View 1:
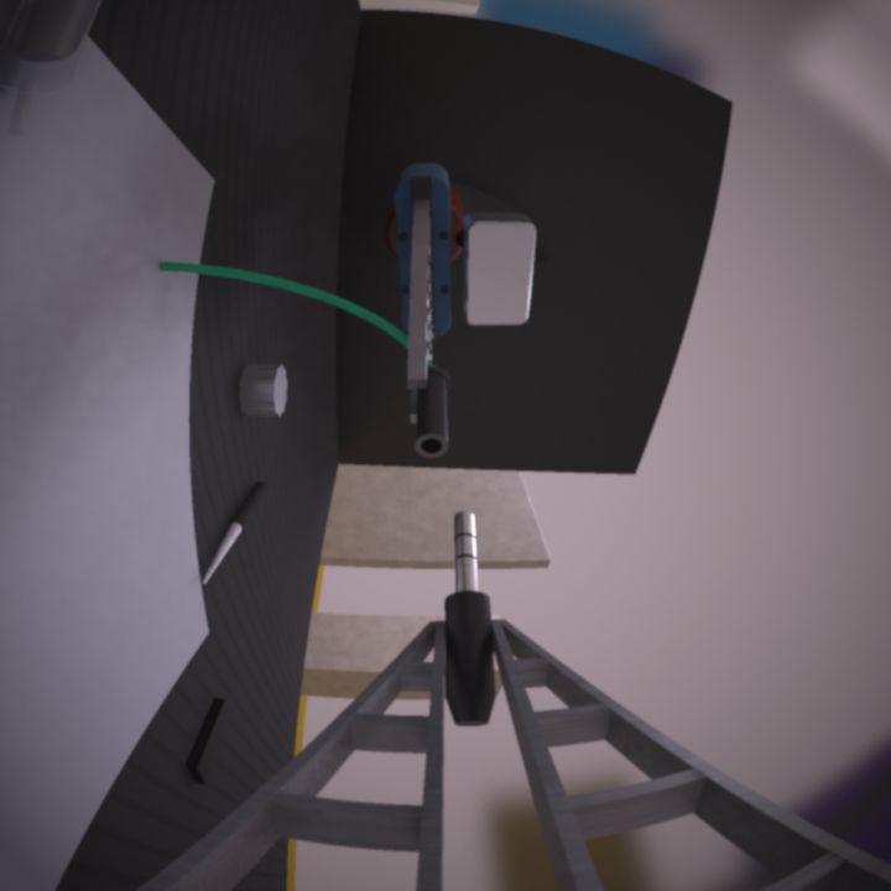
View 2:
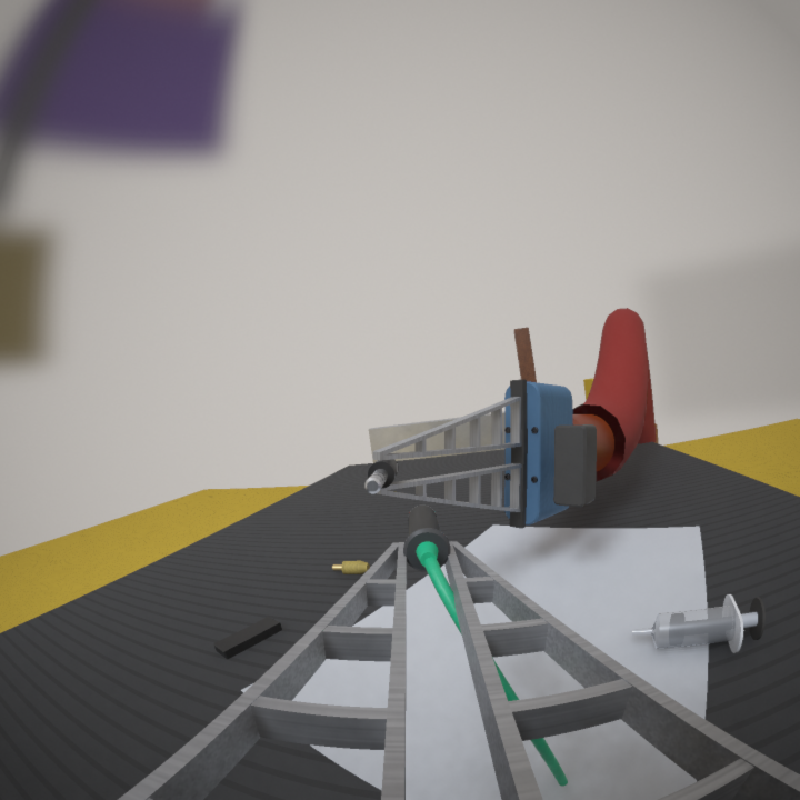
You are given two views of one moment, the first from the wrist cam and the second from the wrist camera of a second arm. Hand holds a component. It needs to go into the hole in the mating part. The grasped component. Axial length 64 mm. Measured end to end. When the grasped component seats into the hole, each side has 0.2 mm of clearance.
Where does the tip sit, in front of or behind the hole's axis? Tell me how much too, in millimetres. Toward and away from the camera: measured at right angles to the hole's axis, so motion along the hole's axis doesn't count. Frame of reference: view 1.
Behind, 18.7 mm
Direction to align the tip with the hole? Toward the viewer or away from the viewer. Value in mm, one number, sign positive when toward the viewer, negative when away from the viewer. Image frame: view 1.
18.7
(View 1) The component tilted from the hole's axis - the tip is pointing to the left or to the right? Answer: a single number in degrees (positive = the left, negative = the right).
-1.1
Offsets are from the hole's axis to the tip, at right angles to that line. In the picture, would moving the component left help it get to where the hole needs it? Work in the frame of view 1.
Yes
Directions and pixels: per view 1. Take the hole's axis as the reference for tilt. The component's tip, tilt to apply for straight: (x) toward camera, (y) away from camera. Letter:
x
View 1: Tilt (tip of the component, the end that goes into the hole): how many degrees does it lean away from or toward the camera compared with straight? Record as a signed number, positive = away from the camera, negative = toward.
2.4°
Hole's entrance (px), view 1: (431, 445)
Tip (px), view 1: (463, 515)
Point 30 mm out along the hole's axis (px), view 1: (432, 529)
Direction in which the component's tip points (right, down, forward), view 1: [-0.02, -0.70, 0.72]
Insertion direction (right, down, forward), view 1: [-0.04, -0.72, 0.69]
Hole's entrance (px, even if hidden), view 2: (422, 518)
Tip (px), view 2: (372, 486)
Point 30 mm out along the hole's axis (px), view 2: (419, 499)
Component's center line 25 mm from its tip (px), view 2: (379, 476)
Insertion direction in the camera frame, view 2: [0.00, -0.01, -1.00]
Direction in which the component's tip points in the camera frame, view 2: [-0.04, -0.03, -1.00]
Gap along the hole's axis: 12.7 mm
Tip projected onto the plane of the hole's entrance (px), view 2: (369, 493)
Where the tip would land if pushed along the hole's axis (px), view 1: (461, 484)
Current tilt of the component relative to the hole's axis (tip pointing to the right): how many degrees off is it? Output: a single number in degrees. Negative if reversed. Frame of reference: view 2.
-2.4
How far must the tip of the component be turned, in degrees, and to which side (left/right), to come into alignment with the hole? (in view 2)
2.4 degrees, right
